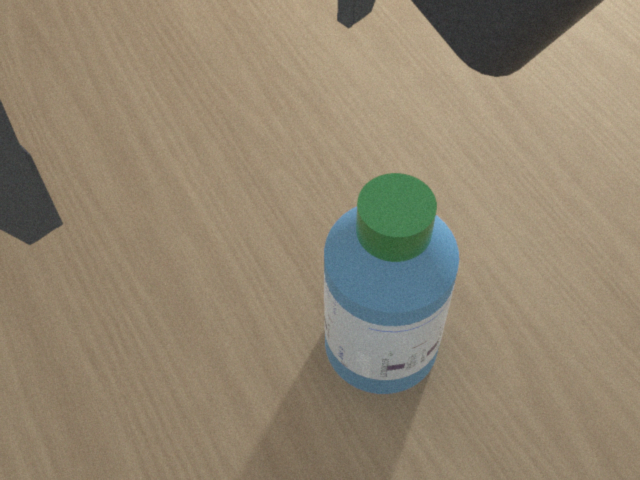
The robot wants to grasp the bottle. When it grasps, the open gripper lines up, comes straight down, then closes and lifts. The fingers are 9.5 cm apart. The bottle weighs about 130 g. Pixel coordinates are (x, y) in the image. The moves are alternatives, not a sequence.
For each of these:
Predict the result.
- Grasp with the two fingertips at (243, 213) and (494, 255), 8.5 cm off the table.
It's held firmly, and lifts cleanly.
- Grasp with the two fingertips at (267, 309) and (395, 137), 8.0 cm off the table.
The fingers miss it, and close on air.
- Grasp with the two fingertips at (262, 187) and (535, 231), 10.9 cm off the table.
The fingers miss it, and close on air.
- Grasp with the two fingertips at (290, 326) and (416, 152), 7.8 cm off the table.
It slips out of the fingers as they lift.
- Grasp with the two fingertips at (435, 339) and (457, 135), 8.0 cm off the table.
A finger catches its edge, and pushes it aside.
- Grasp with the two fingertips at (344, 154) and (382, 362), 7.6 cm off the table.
It slips out of the fingers as they lift.
